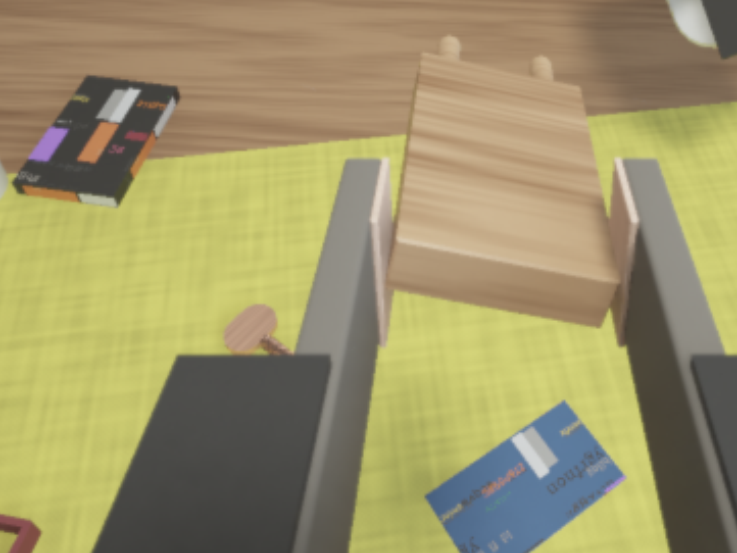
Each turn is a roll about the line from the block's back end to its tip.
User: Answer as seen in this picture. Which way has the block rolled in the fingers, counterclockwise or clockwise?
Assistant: clockwise
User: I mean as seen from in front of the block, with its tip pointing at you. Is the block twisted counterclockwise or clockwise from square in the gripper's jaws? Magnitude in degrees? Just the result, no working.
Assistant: counterclockwise, 14°
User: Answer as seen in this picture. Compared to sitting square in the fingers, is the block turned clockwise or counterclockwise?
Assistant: clockwise
